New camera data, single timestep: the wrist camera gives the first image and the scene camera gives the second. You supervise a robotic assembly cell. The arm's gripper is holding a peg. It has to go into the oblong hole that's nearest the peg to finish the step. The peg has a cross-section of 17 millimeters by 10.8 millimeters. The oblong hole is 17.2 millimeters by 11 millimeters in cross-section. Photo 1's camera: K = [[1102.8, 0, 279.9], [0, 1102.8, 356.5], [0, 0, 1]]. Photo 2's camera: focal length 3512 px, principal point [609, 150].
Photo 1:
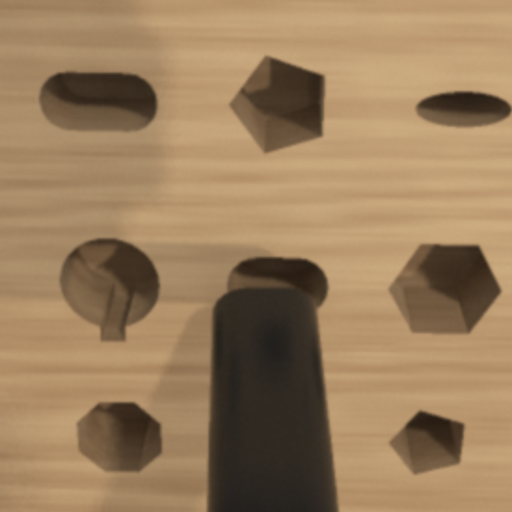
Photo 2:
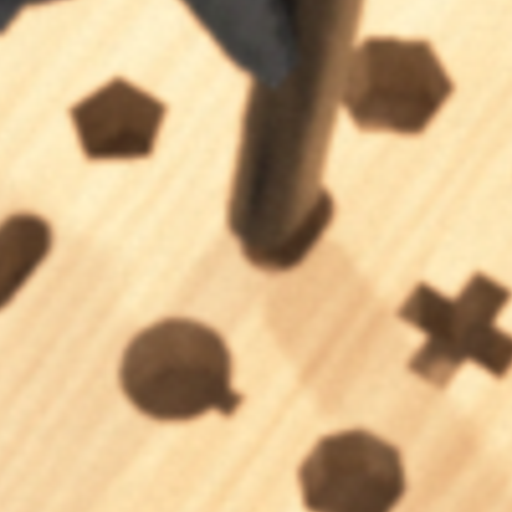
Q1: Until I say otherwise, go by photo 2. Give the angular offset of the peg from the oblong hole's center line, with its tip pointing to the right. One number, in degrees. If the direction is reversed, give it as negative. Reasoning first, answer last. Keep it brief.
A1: Tip at [273, 199]
50 mm back along its center line: [304, 50]
If it were straight, that would be at [256, 36]
The difference has a component of 46.6 px to the right
At about 7.48 px/mm, that's 46.6 / 7.48 = 6.2 mm
Its tail end leans asin(6.2 / 50) = 7° that way, so its tip points to the left
Final answer: -7
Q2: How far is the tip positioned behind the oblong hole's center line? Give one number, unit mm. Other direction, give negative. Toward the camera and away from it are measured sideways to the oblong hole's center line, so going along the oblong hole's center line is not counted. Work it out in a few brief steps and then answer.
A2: Photo 2: tip at [273, 199], oblong hole at [287, 224]
Photo 1: tip at [264, 315], oblong hole at [277, 287]
Let g be the gap along the axis, d the offset away from photo 2's camera, and s the offset to the right in photo 2
s ≈ -1.7 mm
In photo 2 it looks 3.9 mm out along the axis: 0.43 g + 0.9 d = 3.9
In photo 1 it looks 4.6 mm out along the axis: 0.44 g - 0.57 d + 0.69 s = 4.6
Solving: g = 11.6 mm, d = -1.2 mm
Final answer: -1.2
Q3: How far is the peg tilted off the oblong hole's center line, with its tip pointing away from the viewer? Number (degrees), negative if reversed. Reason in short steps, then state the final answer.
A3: Tip at [273, 199]
50 mm back along its center line: [304, 50]
If it were straight, that would be at [256, 36]
The difference has a component of 17.0 px toward the viewer
At about 6.55 px/mm, that's 17.0 / 6.55 = 2.6 mm
Its tail end leans asin(2.6 / 50) = 3° that way, so its tip points away from the viewer
Final answer: +3
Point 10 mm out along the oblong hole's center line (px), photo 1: [277, 314]
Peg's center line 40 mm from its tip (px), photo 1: [272, 490]
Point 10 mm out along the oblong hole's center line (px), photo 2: [284, 195]
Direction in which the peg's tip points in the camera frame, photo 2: [-0.17, 0.41, 0.90]
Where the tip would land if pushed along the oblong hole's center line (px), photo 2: [276, 232]
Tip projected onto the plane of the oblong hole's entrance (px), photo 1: [265, 284]
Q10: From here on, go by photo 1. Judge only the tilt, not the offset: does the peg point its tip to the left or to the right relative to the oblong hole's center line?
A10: Left
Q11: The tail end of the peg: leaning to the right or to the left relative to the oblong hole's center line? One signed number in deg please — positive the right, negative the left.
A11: +2
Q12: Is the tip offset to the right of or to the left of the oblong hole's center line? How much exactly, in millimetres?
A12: Left, 2.0 mm
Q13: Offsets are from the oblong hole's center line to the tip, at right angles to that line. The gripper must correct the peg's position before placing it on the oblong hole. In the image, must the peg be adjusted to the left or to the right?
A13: To the right
